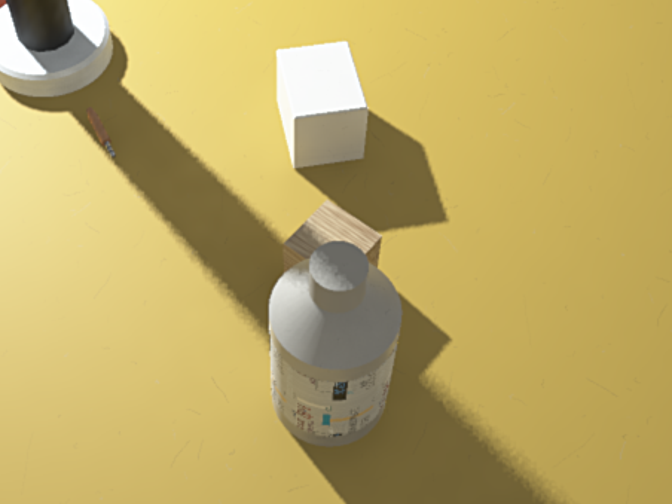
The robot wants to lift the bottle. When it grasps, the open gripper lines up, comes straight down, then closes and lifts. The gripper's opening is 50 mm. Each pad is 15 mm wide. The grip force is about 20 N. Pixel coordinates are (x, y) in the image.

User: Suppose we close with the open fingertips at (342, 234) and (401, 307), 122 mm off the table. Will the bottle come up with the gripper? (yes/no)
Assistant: no
